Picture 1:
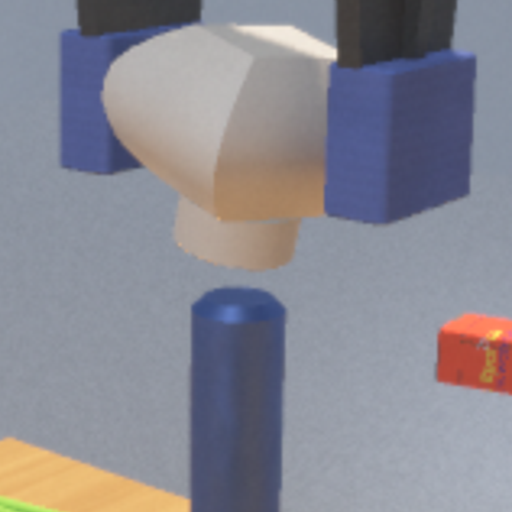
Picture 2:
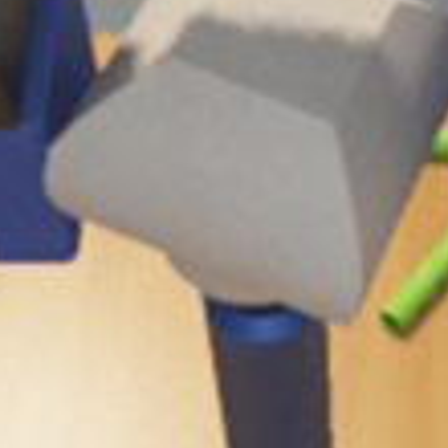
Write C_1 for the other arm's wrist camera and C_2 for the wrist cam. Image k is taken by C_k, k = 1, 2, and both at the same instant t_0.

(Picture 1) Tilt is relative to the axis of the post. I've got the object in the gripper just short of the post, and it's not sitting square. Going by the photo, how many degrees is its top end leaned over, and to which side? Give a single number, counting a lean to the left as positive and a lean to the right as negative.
-9°
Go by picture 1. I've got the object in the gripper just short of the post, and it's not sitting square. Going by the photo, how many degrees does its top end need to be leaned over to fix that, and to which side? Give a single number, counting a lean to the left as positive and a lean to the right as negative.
9°
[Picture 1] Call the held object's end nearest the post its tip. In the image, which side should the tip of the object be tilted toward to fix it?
Right
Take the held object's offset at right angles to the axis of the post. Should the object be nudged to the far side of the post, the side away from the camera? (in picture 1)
No
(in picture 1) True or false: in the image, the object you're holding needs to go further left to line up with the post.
False
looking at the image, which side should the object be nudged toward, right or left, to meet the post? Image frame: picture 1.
right
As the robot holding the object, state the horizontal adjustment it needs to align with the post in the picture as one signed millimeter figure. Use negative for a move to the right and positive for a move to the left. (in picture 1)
-1.1 mm
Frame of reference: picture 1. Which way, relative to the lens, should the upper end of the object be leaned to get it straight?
Away from the lens
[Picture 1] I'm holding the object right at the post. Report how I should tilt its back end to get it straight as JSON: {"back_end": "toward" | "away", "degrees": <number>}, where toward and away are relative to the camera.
{"back_end": "away", "degrees": 6}
